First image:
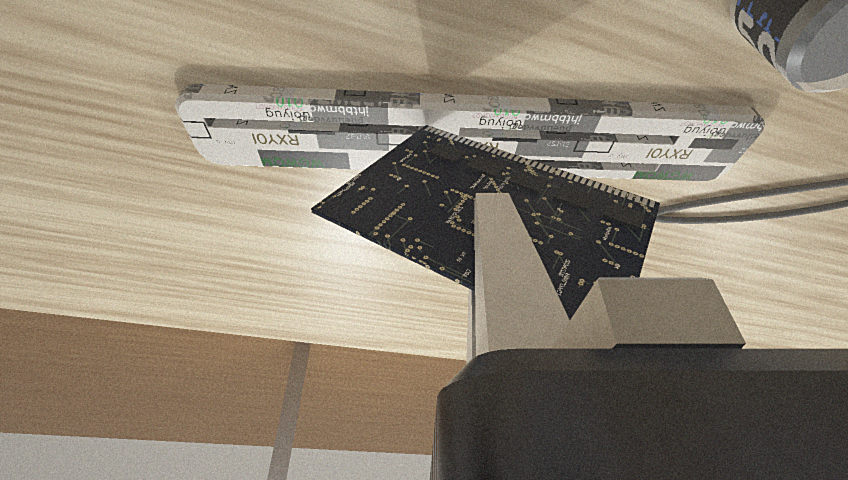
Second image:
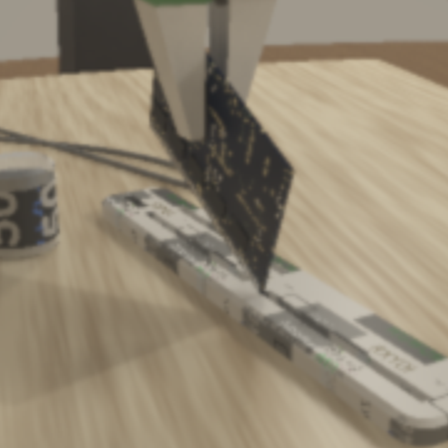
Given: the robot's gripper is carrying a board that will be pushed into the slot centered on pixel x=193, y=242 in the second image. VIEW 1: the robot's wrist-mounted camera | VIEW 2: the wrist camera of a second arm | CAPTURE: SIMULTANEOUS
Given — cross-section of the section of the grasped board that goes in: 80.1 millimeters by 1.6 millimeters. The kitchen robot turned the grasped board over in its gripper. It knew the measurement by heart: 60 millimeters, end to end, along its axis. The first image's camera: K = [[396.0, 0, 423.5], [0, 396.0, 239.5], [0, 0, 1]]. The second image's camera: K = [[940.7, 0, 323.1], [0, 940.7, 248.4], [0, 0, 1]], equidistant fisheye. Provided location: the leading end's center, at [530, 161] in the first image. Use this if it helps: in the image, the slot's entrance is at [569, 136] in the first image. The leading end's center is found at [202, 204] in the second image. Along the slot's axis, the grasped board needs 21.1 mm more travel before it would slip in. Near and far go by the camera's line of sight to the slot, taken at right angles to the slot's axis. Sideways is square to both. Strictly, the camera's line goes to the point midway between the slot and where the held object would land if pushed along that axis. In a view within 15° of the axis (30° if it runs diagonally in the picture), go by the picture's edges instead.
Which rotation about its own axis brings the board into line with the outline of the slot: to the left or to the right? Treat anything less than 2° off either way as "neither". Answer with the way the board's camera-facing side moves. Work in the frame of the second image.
left
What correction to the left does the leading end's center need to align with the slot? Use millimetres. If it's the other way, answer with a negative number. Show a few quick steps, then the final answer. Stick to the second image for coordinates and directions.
Leading end at [202, 204], slot at [193, 242]
Gap along the axis ≈ 21.1 mm
Pushed straight in, it lands at [204, 262]
Its miss has a component of 10.4 px to the right
Scale that way ≈ 2.82 px/mm
Offset = 10.4 / 2.82 = 3.7 mm
=> 3.7
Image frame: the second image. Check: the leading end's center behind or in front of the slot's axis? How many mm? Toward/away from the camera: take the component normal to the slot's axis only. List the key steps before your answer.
The second image: leading end at [202, 204], slot at [193, 242]
The first image: leading end at [530, 161], slot at [569, 136]
Let g be the gap along the axis, d the offset away from the second image's camera, and s the offset to the right in the second image
s ≈ 3.7 mm
In the second image it looks 12.8 mm out along the axis: 0.94 g + 0.35 d = 12.8
In the first image it looks -13.7 mm across the axis (right is positive): 0.52 d - 0.85 s = -13.7
Solving: g = 21.2 mm, d = -20.3 mm
=> 20.3 mm in front
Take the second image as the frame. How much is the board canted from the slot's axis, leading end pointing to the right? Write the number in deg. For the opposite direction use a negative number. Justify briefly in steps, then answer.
Leading end at [202, 204]
50 mm back along its center line: [218, 98]
If it were straight, that would be at [200, 57]
The difference has a component of 16.0 px to the right
At about 3.23 px/mm, that's 16.0 / 3.23 = 5.0 mm
Its rear end leans asin(5.0 / 50) = 6° that way, so its leading end points to the left
=> -6
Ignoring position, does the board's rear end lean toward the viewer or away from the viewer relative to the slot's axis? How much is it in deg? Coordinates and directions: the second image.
33° toward
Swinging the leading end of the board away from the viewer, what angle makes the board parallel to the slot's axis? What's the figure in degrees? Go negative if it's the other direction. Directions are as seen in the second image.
-33
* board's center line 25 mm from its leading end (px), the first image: [499, 198]
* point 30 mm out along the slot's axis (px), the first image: [589, 194]
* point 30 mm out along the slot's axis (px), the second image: [191, 163]
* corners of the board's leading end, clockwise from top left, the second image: [150, 129], [154, 128], [261, 289], [257, 291]
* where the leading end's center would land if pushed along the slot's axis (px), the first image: [520, 121]
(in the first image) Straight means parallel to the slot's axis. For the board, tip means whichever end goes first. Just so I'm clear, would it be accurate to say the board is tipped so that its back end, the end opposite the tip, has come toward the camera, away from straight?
Yes
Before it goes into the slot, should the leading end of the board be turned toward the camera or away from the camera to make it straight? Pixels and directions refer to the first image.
toward
